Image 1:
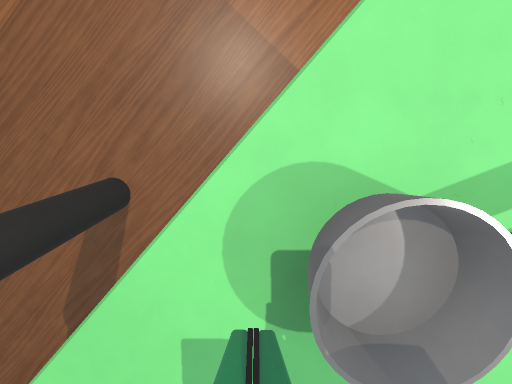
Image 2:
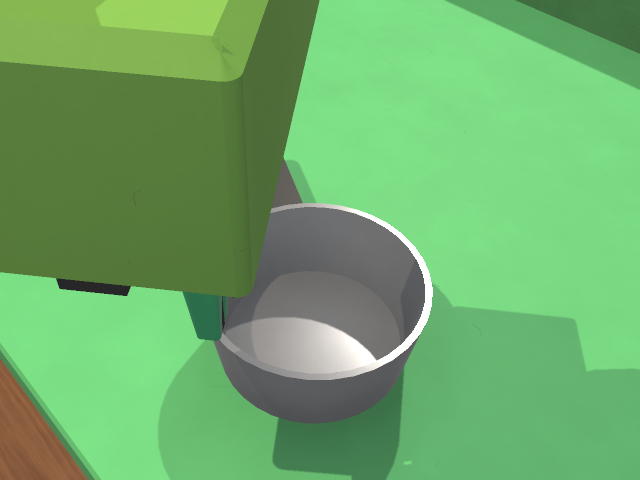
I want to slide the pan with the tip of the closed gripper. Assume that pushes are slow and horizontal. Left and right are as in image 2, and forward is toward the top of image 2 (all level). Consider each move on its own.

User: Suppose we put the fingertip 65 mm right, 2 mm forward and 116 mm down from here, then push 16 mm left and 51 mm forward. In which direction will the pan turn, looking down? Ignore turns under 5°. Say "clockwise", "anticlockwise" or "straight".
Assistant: straight

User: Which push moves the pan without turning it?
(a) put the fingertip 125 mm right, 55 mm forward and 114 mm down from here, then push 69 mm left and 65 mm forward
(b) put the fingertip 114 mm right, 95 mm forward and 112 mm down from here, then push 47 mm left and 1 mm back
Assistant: (b)

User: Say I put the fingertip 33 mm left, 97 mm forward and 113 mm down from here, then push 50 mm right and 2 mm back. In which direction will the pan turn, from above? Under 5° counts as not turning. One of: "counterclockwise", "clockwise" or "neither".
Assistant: neither

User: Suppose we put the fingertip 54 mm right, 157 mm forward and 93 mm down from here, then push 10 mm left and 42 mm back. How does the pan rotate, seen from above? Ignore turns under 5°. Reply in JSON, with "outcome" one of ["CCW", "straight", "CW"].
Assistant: {"outcome": "straight"}

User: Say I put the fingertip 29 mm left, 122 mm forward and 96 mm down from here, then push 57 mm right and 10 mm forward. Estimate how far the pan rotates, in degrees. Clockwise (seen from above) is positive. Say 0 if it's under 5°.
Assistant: 28

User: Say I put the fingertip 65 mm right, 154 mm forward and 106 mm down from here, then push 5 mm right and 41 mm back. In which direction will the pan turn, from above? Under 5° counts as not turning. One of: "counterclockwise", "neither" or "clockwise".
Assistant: clockwise

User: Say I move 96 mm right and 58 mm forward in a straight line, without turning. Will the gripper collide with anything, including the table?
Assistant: No.

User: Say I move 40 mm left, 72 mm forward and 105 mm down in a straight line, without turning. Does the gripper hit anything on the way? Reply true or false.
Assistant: false

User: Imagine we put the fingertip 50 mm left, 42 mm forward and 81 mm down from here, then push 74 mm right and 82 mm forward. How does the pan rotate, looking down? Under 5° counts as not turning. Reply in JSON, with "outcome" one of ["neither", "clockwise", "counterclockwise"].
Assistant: {"outcome": "clockwise"}

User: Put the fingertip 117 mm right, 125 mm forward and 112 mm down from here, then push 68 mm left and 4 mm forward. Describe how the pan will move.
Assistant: It slides, and turns counterclockwise by about 25° (seen from above).

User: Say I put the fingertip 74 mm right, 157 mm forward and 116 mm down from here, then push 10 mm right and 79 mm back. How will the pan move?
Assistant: It slides, and turns clockwise by about 40° (seen from above).

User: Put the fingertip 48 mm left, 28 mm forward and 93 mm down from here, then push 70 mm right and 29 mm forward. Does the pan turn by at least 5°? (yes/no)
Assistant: yes
